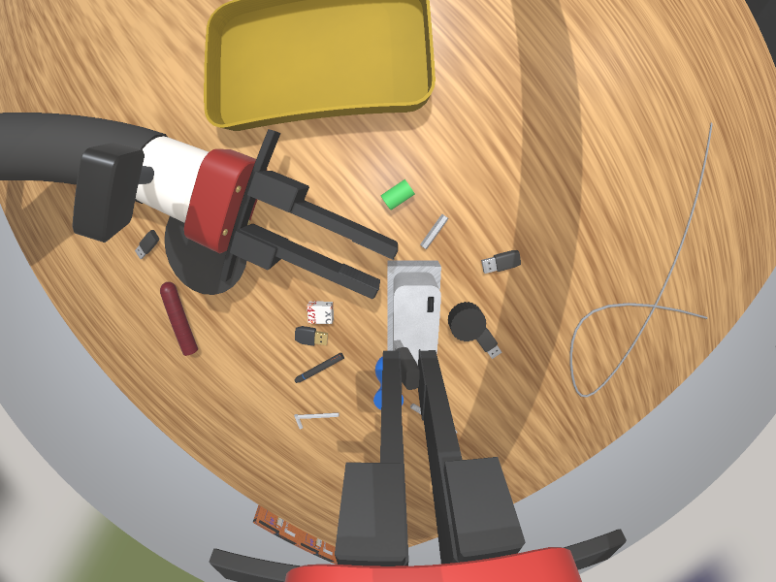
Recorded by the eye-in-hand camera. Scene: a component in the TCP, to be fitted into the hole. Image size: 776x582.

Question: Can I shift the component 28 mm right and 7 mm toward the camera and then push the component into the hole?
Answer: No. Tilt the component's tail end 13 degrees left, pivoting on its tip. Then make that move, and slide it straight in.

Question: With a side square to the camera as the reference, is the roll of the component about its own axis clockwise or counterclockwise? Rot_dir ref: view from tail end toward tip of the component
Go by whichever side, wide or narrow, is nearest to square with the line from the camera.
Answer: Clockwise
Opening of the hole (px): (430, 304)
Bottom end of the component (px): (396, 348)
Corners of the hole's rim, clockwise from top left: (427, 296), (434, 296), (433, 312), (426, 312)
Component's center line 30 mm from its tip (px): (410, 374)
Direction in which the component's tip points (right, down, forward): [-0.22, -0.32, 0.92]
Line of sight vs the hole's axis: 24 degrees
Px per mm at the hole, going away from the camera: 1.2
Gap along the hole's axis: 44 mm
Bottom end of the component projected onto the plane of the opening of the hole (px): (395, 319)
